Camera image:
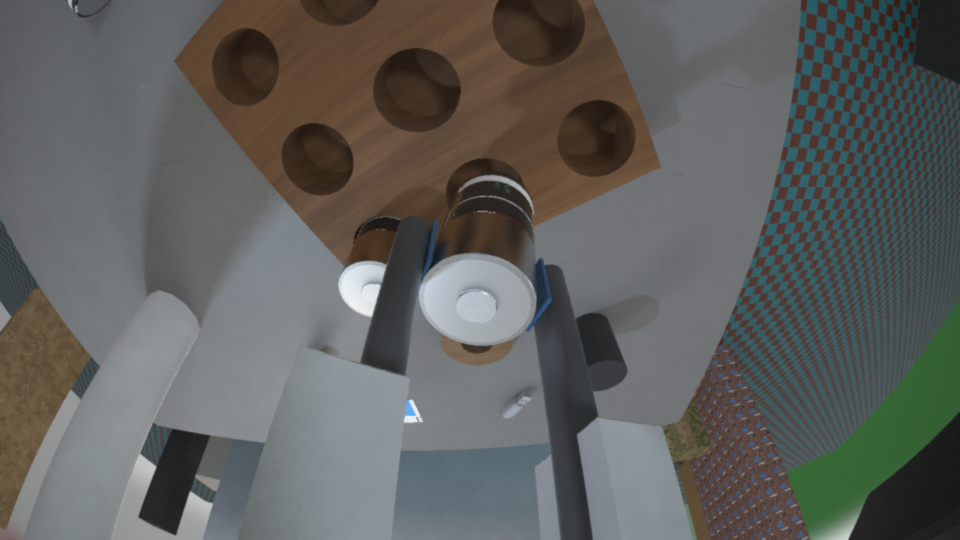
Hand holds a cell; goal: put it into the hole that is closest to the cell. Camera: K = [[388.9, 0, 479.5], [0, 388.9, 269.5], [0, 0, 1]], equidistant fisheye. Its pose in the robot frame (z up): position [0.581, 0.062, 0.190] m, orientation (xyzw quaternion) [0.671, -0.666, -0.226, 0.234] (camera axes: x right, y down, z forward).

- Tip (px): (493, 208)
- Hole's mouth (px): (485, 194)
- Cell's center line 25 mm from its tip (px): (487, 239)
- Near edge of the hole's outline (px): (482, 158)
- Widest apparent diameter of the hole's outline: 79 px
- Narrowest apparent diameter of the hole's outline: 70 px
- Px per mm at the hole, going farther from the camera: 2.0
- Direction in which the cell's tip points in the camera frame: [0.10, -0.57, 0.82]
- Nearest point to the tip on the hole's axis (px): (486, 215)
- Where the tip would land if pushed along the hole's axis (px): (491, 188)
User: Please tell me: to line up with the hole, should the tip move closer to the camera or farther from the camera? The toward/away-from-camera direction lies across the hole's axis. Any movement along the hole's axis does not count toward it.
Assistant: Farther
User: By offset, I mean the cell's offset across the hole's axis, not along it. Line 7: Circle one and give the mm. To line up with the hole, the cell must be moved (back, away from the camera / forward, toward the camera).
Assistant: Back, away from the camera, 3.1 mm
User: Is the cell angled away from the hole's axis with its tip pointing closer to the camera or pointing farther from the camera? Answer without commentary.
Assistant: Farther
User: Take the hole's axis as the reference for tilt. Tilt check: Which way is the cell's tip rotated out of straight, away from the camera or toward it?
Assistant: The tip is rotated 4° away from the camera.
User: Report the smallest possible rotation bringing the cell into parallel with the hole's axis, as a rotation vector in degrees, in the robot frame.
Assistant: [6, -3, 0]
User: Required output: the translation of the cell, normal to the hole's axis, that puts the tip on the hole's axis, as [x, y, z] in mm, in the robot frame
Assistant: [-3.3, 2.6, 0.0]
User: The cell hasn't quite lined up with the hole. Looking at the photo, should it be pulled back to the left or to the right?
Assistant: It should be pulled back to the left.
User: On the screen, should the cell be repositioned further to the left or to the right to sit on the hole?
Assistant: It should be repositioned further to the left.
